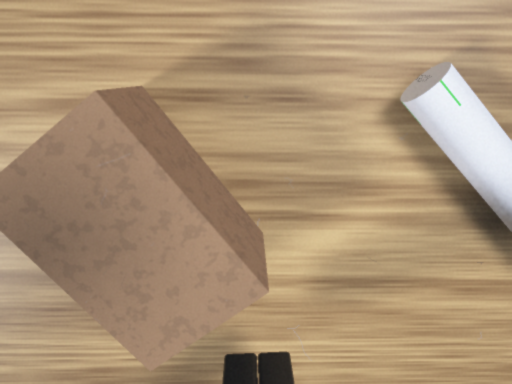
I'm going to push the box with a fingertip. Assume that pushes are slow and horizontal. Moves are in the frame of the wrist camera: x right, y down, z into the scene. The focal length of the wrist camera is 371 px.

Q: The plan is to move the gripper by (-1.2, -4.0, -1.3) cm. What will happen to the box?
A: It slides, and turns counterclockwise by about 20° (seen from above).
